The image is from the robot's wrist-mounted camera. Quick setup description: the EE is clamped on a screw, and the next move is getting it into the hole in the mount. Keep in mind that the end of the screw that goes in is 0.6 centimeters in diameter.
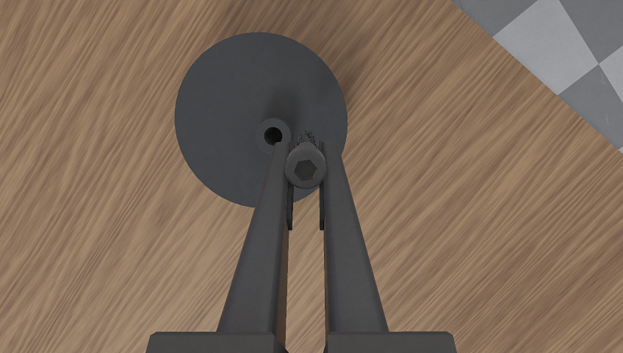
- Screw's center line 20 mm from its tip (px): [306, 152]

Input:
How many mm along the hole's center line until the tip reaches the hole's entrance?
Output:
Hard to tell from nearly end-on: probably 0 to 7 mm. A side view would settle it.

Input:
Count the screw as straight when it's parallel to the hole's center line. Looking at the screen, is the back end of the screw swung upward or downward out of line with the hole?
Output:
downward

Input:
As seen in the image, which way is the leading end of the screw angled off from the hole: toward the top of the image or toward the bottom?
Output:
top
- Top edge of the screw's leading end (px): [306, 130]
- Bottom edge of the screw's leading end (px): [306, 147]
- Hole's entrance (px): [273, 136]

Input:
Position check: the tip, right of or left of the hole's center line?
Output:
Right

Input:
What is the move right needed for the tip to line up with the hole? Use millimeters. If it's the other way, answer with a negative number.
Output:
-12.1
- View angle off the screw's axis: 10 degrees
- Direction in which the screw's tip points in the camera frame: [-0.01, -0.30, 0.95]
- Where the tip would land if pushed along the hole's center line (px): [307, 138]
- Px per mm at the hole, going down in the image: 2.8
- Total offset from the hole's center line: 12.1 mm
